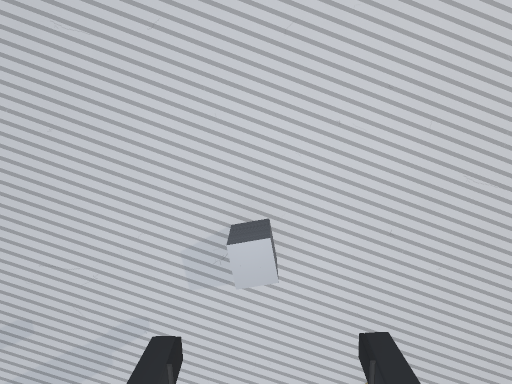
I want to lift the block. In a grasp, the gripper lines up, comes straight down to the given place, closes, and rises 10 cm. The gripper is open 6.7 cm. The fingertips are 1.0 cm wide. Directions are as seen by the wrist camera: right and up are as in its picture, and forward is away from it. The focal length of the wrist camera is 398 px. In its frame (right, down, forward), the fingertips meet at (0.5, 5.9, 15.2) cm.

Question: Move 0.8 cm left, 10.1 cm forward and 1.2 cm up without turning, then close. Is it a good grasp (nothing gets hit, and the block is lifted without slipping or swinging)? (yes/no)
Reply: yes
